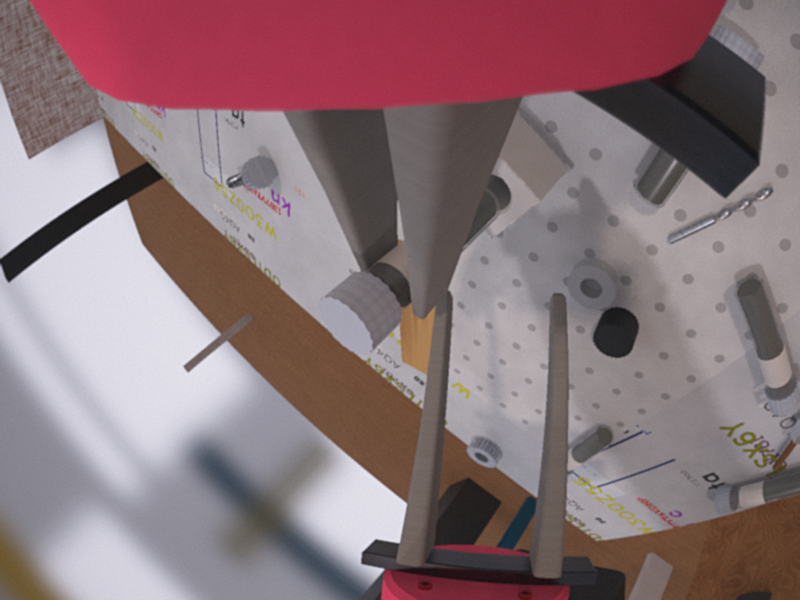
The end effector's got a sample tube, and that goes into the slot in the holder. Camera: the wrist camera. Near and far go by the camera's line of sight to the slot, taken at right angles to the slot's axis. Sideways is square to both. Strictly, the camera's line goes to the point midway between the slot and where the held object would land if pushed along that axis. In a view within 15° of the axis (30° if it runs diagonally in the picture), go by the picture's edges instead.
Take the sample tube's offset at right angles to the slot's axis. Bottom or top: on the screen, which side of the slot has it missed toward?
bottom

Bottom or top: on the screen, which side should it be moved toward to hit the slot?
top
